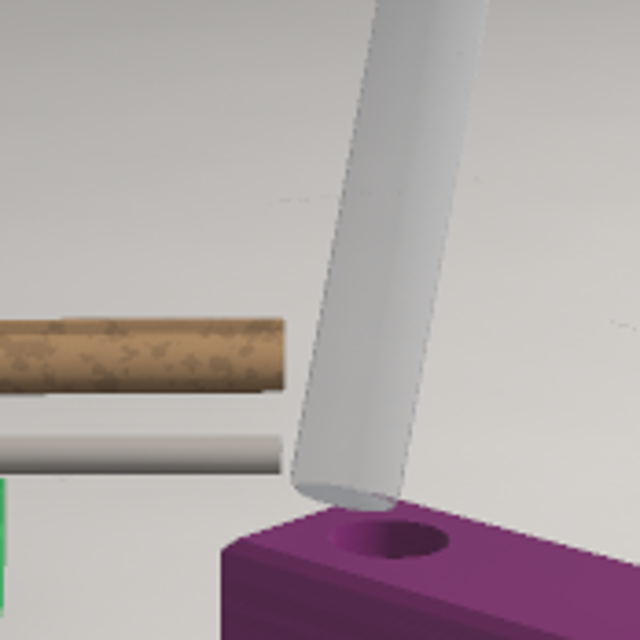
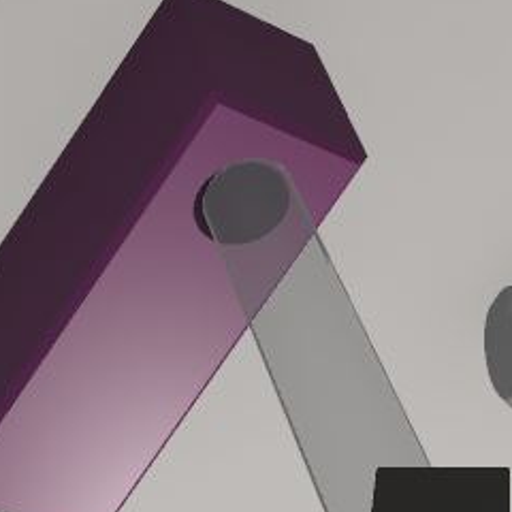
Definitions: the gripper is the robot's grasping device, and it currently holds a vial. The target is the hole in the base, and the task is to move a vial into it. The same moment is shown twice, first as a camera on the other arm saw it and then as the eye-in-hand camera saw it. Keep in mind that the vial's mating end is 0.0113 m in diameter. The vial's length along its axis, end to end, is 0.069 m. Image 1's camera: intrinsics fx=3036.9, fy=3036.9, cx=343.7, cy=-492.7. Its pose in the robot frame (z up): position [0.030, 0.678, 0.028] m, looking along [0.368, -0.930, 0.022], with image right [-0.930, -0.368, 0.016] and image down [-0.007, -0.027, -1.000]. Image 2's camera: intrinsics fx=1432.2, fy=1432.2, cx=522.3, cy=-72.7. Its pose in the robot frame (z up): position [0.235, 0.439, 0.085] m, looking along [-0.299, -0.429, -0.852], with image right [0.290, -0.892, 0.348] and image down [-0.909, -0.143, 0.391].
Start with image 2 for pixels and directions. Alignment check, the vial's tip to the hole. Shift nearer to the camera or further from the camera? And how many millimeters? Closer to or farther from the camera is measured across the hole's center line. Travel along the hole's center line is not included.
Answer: 4.7 mm further

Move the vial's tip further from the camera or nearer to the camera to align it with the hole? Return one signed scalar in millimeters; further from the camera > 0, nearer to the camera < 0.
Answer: 4.7

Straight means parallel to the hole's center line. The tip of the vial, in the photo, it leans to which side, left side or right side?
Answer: left

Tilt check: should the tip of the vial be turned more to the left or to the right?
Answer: right

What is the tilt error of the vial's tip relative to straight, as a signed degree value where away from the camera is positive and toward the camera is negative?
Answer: -10°

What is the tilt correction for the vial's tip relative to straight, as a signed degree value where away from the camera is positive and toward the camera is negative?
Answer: +10°
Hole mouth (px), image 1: [389, 538]
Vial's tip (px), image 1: [343, 497]
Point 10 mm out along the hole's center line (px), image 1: [391, 439]
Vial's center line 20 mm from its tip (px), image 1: [379, 298]
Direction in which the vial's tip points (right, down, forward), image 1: [-0.18, 0.98, -0.11]
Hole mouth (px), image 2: [242, 204]
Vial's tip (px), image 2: [245, 190]
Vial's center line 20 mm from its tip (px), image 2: [296, 305]
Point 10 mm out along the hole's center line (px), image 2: [256, 249]
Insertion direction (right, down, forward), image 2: [-0.35, -0.39, 0.85]
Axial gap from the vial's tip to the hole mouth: 4.0 mm
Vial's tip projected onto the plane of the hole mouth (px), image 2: [239, 172]
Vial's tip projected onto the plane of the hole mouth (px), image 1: [342, 536]

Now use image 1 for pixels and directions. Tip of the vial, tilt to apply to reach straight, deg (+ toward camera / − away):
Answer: -5°
